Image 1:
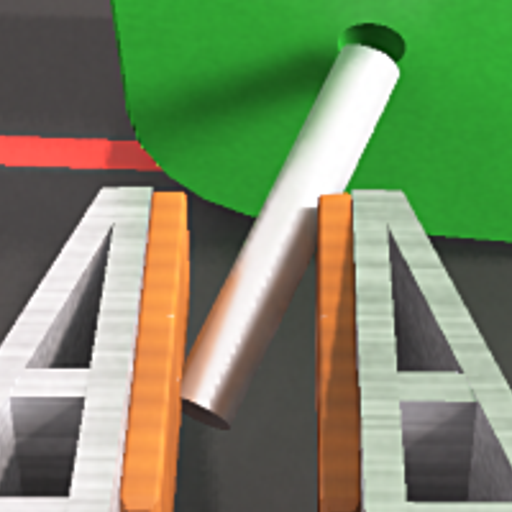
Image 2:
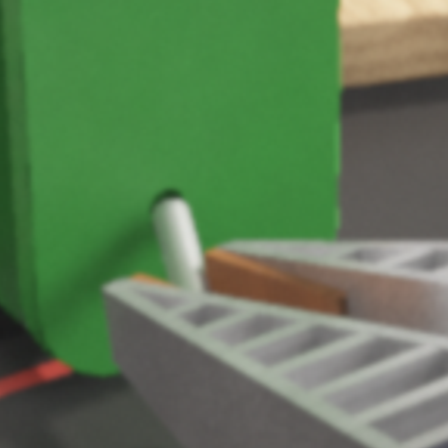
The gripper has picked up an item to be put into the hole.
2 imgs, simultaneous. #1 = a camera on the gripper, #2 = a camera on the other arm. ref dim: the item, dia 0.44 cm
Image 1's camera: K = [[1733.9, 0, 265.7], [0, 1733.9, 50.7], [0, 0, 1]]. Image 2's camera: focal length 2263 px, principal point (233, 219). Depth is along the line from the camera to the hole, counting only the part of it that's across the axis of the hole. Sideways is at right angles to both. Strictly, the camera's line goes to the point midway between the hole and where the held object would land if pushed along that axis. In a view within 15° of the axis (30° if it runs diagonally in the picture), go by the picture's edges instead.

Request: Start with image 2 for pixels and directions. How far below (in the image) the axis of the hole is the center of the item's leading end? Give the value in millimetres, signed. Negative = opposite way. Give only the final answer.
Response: +0.5
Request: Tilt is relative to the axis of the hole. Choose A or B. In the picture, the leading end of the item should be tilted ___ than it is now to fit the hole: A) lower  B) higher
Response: A
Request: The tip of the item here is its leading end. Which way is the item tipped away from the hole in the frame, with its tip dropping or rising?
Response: rising
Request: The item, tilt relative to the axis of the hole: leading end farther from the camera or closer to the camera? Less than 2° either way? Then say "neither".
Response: Farther
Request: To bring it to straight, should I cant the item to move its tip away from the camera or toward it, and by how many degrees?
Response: Tip toward the camera, 3.4°
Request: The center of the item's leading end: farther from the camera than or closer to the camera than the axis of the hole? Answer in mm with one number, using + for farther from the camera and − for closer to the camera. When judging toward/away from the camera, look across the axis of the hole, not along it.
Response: +0.5
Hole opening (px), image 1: (371, 45)
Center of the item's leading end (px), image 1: (370, 63)
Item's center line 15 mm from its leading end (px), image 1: (278, 249)
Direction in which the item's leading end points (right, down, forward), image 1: [0.42, -0.81, 0.41]
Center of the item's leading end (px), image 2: (170, 214)
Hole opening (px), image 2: (166, 205)
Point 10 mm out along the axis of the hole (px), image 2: (207, 240)
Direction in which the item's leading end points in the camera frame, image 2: [-0.19, -0.64, 0.74]
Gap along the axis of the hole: 1.0 mm
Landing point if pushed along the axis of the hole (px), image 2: (166, 210)
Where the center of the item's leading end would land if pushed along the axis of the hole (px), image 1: (371, 52)
